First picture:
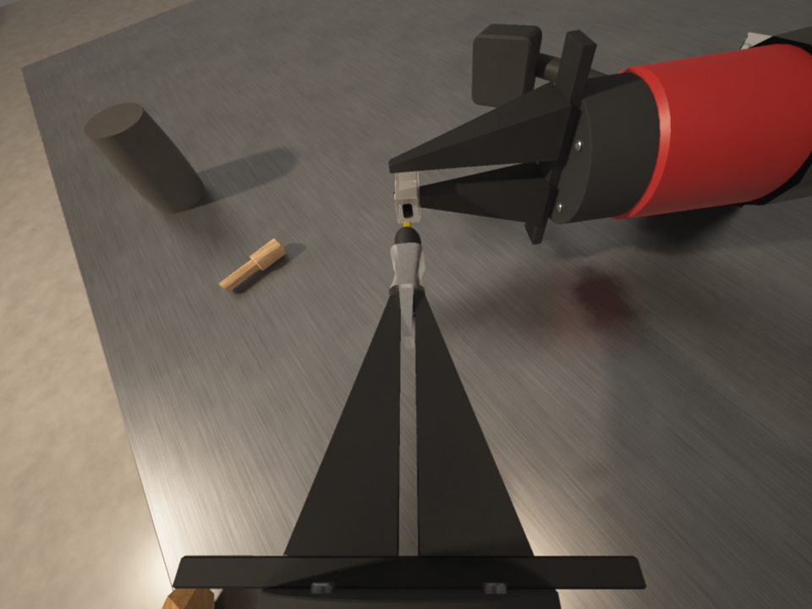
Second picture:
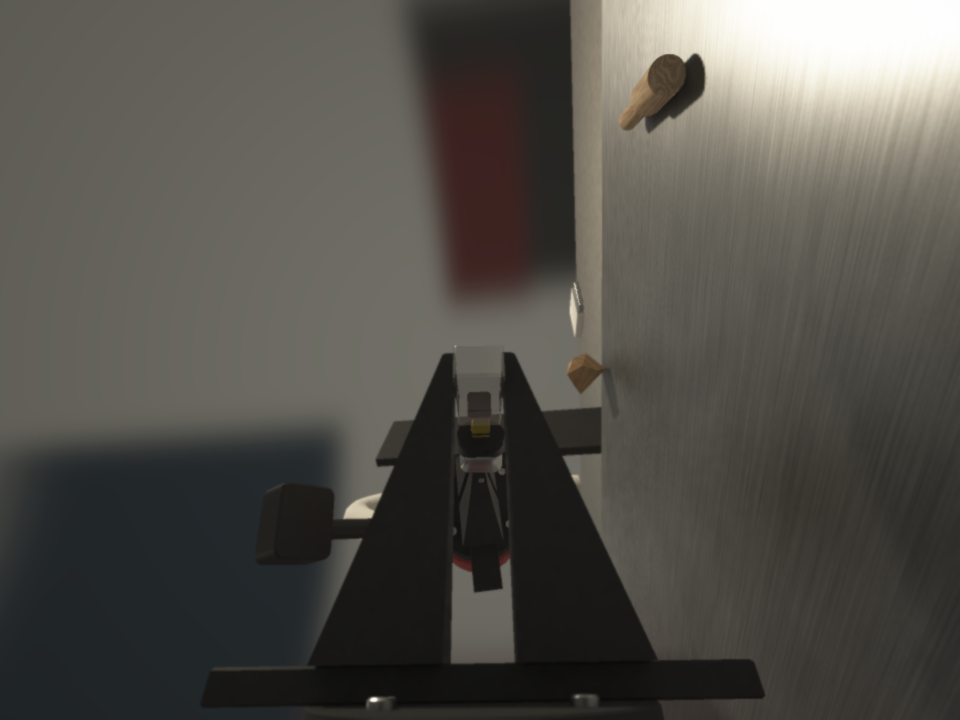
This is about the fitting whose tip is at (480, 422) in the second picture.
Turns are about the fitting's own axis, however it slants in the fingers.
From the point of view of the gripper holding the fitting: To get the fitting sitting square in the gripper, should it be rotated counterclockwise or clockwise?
clockwise
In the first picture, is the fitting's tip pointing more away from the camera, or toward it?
away
